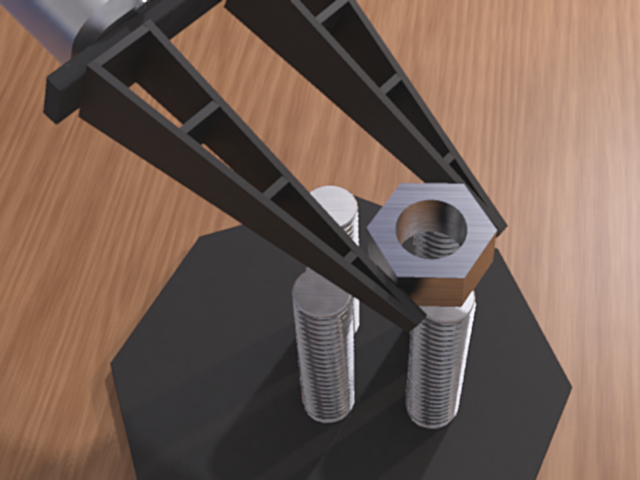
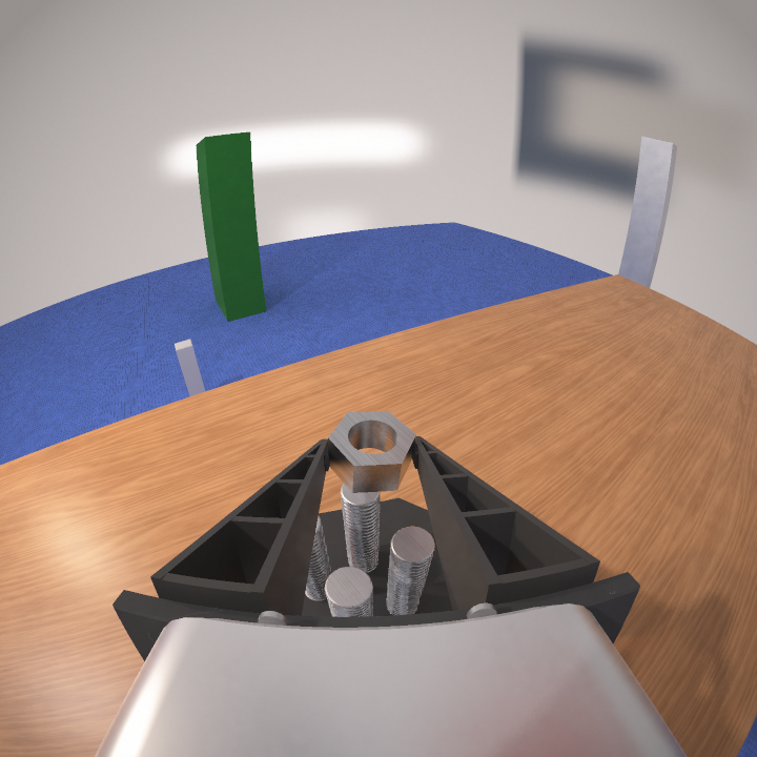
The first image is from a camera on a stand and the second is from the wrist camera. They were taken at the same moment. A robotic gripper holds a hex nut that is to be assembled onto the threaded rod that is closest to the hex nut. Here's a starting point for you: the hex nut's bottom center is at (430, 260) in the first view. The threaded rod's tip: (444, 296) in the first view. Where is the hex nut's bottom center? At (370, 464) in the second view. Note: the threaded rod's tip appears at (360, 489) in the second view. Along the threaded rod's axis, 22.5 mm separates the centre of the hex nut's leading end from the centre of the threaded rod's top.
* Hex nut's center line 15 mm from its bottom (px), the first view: (431, 232)
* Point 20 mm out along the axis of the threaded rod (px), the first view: (449, 260)
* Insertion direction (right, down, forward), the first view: [0.03, 0.59, 0.81]
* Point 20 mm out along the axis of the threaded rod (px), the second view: (359, 462)
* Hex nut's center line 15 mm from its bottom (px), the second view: (372, 439)
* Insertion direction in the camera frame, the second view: [-0.01, 0.83, 0.56]
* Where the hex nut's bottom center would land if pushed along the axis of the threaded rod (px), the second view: (370, 495)
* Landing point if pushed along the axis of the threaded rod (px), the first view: (426, 300)

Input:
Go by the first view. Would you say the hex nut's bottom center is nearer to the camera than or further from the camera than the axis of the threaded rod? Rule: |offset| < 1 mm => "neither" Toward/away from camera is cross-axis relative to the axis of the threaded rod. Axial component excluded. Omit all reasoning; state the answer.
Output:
Nearer

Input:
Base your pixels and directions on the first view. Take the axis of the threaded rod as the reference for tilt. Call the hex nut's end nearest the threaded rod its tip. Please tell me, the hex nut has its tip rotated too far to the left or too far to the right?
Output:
Too far to the right.

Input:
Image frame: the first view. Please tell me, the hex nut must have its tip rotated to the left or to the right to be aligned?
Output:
To the left.

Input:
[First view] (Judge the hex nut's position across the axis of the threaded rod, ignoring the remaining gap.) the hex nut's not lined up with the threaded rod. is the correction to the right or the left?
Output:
to the right

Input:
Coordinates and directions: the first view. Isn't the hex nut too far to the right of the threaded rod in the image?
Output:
No

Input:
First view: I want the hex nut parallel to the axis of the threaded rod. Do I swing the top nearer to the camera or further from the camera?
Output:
Further

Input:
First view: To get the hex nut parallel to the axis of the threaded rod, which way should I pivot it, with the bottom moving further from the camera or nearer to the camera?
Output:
Nearer
